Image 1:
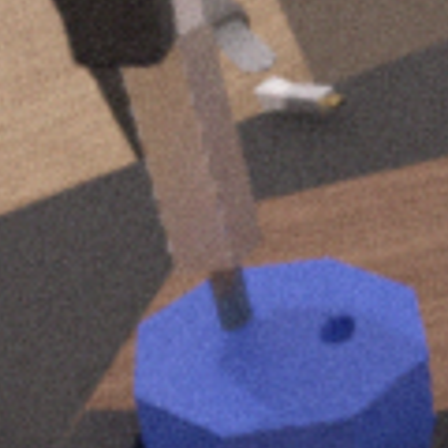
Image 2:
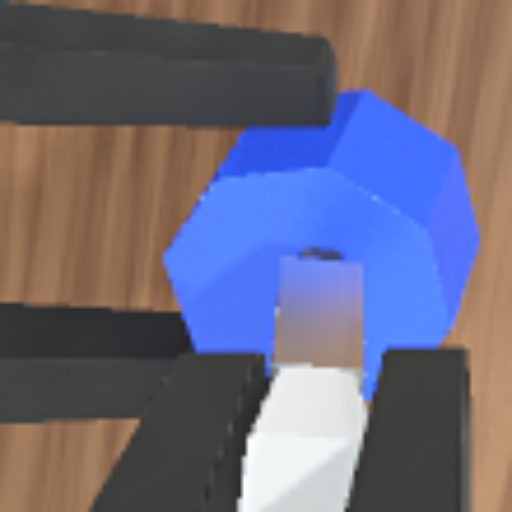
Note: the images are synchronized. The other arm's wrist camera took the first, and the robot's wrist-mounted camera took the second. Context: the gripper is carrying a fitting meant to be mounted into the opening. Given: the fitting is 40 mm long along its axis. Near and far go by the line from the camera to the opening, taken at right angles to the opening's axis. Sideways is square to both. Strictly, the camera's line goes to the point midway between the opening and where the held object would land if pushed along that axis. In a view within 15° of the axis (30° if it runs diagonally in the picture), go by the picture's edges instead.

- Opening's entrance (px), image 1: [337, 328]
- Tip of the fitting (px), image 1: [237, 323]
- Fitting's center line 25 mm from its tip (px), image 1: [169, 57]
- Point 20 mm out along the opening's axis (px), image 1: [312, 135]
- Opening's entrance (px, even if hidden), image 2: [325, 337]
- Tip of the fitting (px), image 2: [321, 259]
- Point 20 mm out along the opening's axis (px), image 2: [269, 468]
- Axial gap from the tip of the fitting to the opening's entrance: 0.6 mm
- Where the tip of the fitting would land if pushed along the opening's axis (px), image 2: [322, 256]
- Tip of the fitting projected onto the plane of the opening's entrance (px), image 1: [238, 328]

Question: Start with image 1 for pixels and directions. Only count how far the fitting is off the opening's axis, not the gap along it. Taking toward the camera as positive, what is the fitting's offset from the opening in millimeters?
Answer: -2.5 mm

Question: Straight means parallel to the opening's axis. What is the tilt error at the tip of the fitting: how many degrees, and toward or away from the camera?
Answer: 15° toward the camera

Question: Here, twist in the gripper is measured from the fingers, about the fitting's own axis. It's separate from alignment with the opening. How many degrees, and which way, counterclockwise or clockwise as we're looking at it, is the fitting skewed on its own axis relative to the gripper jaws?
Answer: 12 degrees clockwise

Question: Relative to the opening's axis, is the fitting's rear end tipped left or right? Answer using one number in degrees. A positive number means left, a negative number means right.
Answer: 5

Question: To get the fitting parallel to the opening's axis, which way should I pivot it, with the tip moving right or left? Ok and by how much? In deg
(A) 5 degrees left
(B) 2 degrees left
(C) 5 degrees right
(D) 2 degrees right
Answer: A

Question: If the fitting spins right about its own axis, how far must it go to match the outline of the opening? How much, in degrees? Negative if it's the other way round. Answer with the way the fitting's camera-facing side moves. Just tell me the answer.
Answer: -2

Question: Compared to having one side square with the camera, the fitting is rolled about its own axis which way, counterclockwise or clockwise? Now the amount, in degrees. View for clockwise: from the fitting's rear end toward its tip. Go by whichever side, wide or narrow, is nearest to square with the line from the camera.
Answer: Can't tell exactly from this view: probably between 41 degrees clockwise and 7 degrees clockwise. A closer look or another angle would help.

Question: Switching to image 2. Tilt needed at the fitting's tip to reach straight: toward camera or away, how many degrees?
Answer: Toward, 13°

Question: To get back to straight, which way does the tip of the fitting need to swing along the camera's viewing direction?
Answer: Toward the camera
